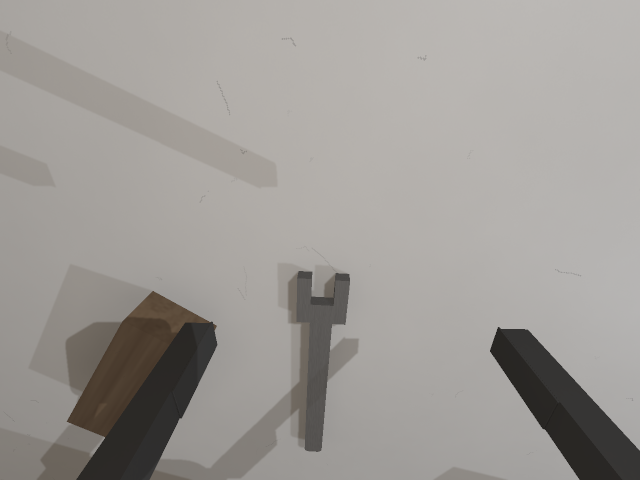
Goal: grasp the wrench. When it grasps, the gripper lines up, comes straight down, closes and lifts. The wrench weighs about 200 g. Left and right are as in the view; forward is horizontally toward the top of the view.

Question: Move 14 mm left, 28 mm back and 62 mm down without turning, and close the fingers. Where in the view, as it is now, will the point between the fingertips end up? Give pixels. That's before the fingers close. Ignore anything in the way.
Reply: (320, 298)

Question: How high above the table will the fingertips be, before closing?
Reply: 5 mm

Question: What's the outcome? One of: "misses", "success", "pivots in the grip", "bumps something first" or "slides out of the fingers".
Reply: success

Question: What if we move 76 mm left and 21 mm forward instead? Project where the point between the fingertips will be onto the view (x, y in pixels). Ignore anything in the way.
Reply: (149, 288)

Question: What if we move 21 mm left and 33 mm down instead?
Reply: (305, 287)
